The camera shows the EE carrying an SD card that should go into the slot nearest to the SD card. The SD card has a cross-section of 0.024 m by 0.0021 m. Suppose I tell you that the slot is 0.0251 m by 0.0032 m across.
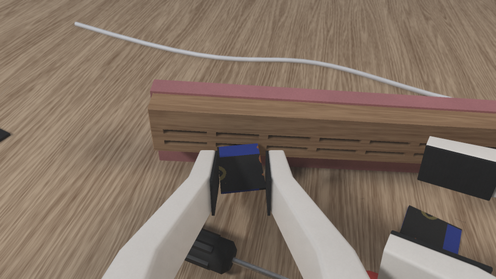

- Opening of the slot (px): (236, 145)
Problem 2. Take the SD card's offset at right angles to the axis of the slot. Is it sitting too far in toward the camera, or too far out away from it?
Too far in toward the camera
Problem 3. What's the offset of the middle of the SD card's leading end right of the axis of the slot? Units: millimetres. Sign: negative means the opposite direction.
0
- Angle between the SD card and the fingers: 23°
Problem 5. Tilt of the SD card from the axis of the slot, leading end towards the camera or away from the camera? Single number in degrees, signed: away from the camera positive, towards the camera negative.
-4
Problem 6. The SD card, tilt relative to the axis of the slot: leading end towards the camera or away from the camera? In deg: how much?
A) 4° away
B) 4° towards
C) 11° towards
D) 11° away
B
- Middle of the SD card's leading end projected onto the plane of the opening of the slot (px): (237, 143)
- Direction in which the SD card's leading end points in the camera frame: [-0.13, -0.73, 0.67]
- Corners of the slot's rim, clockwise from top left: (215, 142), (258, 145), (257, 148), (215, 146)
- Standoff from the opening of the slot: 2 mm
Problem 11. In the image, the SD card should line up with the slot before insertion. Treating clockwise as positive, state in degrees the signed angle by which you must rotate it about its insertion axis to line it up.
+5°
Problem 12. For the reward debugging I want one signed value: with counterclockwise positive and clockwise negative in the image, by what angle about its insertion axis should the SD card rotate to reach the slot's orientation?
-5°
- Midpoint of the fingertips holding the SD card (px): (242, 166)
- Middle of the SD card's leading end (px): (237, 146)
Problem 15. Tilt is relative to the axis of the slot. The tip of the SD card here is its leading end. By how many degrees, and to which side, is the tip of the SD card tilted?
7° to the left
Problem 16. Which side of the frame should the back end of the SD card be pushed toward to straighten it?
Left
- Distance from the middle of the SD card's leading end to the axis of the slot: 2 mm
